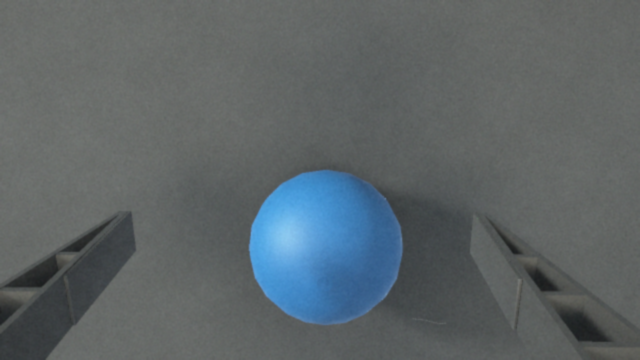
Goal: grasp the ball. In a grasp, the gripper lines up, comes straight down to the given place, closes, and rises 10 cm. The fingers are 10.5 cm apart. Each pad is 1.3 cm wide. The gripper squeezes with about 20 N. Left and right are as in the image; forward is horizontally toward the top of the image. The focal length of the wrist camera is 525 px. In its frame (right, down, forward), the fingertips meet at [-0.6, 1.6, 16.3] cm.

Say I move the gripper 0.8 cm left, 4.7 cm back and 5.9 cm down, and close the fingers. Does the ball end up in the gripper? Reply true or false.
true

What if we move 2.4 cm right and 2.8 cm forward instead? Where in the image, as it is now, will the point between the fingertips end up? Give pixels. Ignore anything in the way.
[381, 143]

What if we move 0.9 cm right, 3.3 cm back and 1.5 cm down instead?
[330, 301]

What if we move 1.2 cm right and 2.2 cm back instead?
[340, 293]

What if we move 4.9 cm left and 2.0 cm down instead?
[164, 206]
